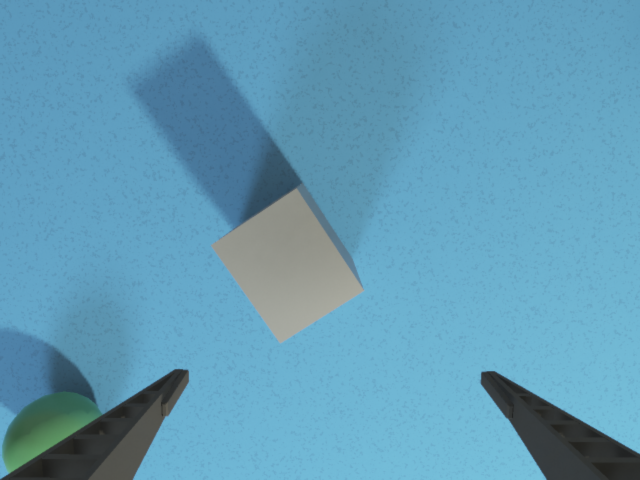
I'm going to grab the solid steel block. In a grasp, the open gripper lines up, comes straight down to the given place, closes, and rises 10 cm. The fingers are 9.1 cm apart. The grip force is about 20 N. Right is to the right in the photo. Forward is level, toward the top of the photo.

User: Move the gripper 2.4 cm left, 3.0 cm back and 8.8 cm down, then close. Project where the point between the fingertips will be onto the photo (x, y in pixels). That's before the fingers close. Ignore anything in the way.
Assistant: (281, 350)

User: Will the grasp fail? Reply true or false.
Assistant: true

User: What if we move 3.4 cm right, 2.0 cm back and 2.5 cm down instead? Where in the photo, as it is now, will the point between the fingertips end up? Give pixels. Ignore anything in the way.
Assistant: (422, 395)

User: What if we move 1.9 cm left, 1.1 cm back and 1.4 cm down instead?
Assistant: (279, 385)

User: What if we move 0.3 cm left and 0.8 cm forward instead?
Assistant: (325, 351)

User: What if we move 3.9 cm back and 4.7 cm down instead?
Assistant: (330, 410)

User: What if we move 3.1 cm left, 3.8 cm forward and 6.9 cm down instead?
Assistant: (261, 226)

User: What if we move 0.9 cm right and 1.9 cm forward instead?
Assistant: (363, 316)
